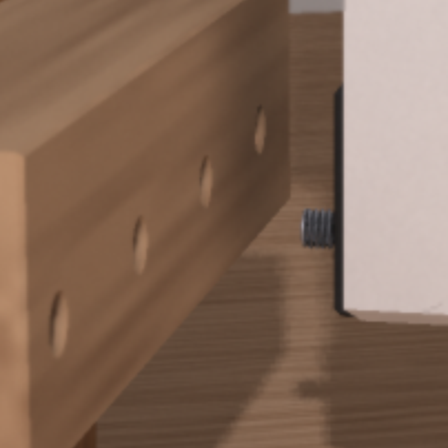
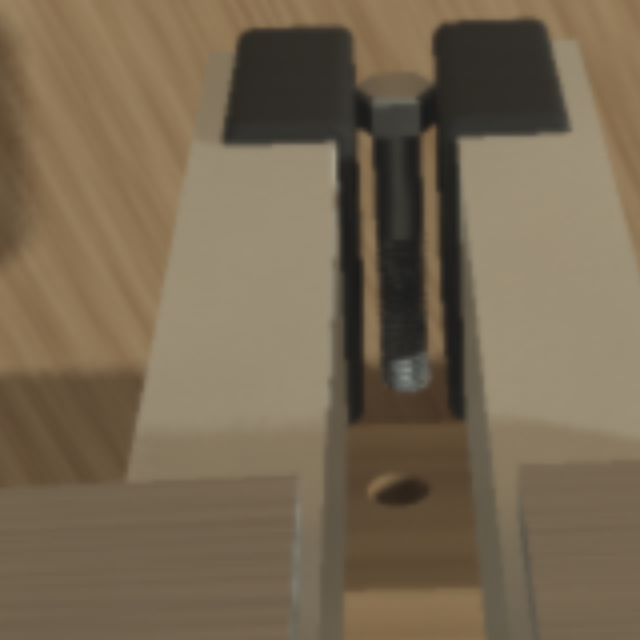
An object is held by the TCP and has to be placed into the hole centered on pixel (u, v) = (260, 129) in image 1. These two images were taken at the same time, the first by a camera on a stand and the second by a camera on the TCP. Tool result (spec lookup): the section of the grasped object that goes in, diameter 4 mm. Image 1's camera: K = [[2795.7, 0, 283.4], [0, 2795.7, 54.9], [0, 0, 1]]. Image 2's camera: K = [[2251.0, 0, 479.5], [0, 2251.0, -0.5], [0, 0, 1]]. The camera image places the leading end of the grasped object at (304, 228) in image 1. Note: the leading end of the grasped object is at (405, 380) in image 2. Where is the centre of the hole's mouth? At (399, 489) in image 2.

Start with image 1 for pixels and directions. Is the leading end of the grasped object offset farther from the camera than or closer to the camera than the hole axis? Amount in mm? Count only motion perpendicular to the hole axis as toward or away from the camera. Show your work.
Image 1: tip at (304, 228), hole at (260, 129)
Image 2: tip at (405, 380), hole at (399, 489)
Let g be the gap along the axis, d the offset away from image 1's camera, and s the offset downward in image 1
s ≈ 9.3 mm
In image 1 it looks 4.5 mm out along the axis: 0.98 g + 0.19 d = 4.5
In image 2 it looks 0.8 mm across the axis (right is positive): -0.97 d + 0.25 s = 0.8
Solving: g = 4.3 mm, d = 1.6 mm
Answer: Farther, 1.6 mm
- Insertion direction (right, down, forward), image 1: [-0.98, -0.03, 0.19]
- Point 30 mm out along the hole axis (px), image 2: (385, 129)
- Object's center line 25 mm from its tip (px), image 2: (395, 91)
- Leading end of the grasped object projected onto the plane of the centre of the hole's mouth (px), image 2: (407, 428)
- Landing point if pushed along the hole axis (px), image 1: (259, 226)
